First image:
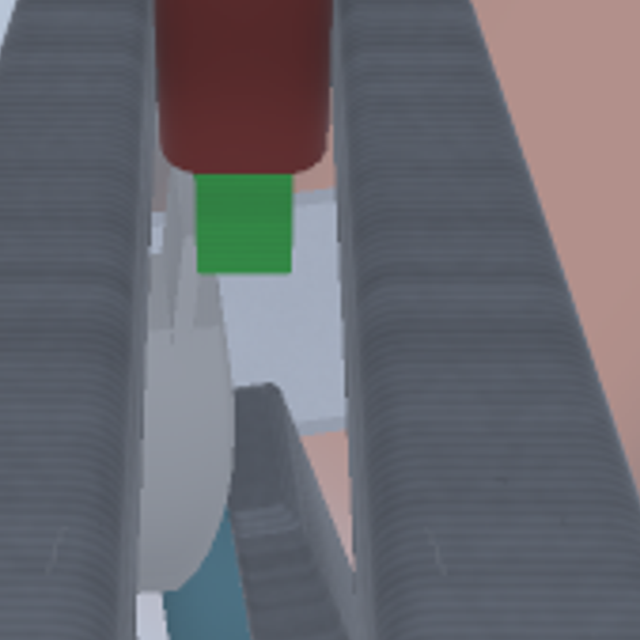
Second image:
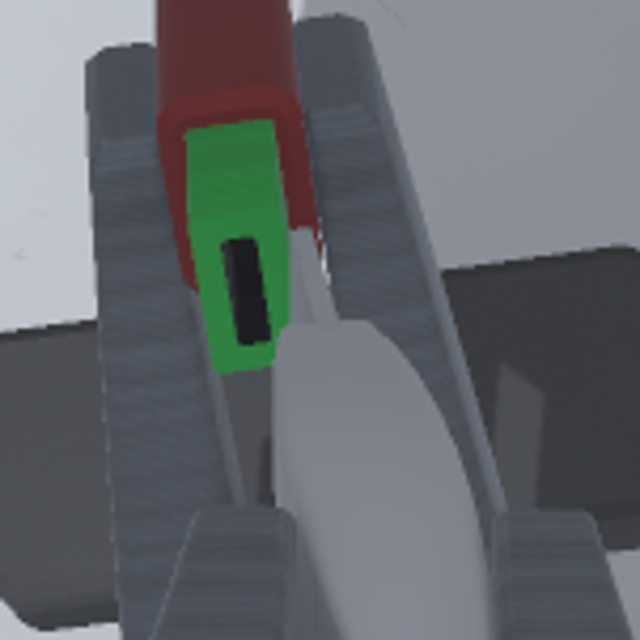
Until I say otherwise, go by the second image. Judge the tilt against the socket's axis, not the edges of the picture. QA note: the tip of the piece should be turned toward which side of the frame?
Right
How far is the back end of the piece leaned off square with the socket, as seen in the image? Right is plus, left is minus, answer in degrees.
5°
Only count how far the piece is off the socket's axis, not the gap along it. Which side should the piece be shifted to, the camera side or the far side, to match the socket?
The far side, 2 mm.
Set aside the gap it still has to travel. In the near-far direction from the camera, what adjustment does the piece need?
Move it farther from the camera.
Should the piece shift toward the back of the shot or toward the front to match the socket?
Toward the back
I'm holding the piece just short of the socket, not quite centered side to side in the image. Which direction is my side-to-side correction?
Leftward.
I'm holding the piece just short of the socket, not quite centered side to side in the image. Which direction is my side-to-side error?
Rightward.
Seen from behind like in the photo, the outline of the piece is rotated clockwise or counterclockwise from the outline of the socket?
clockwise
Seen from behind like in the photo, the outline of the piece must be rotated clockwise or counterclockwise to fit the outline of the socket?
counterclockwise
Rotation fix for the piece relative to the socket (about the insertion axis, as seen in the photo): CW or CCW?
CCW
